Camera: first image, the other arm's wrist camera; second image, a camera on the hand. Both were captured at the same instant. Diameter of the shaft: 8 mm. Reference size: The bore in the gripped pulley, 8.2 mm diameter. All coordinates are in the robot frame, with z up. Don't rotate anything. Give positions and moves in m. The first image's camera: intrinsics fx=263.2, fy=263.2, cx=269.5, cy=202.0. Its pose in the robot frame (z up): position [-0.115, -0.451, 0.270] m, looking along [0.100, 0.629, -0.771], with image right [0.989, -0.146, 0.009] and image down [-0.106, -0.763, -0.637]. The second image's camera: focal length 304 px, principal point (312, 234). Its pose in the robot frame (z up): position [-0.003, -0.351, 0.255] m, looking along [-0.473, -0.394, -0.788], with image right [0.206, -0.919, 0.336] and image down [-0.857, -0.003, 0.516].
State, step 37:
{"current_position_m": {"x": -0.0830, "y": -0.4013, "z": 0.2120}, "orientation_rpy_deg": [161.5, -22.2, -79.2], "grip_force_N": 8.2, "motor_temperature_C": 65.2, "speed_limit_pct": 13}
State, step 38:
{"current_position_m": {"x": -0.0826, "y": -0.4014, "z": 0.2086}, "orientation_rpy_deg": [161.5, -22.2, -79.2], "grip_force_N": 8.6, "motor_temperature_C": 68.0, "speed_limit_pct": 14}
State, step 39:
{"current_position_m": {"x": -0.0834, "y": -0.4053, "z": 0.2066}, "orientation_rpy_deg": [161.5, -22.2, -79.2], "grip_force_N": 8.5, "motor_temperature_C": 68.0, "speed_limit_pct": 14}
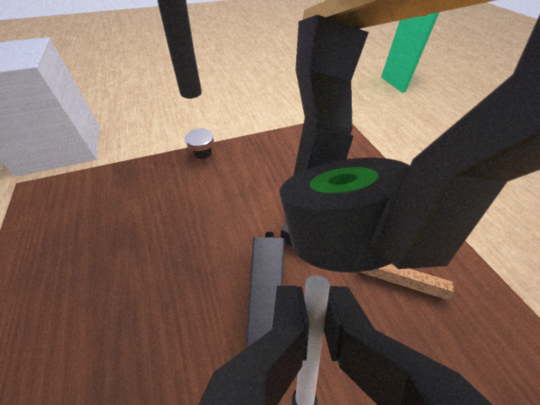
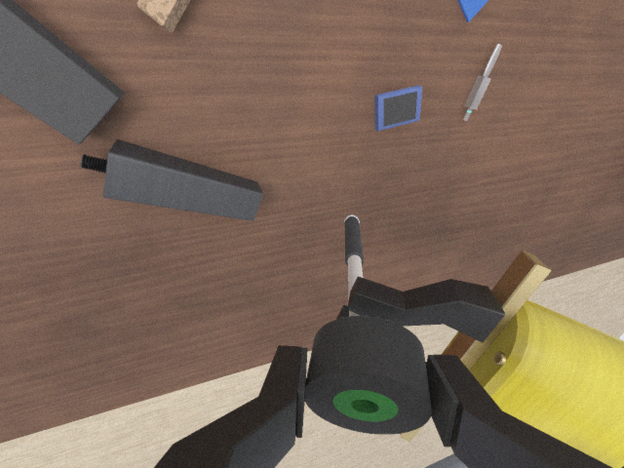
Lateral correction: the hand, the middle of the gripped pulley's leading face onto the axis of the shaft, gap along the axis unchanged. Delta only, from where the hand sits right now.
{"x": -0.0092, "y": -0.0004, "z": 0.0009}
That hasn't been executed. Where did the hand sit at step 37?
{"x": -0.0830, "y": -0.4013, "z": 0.2120}
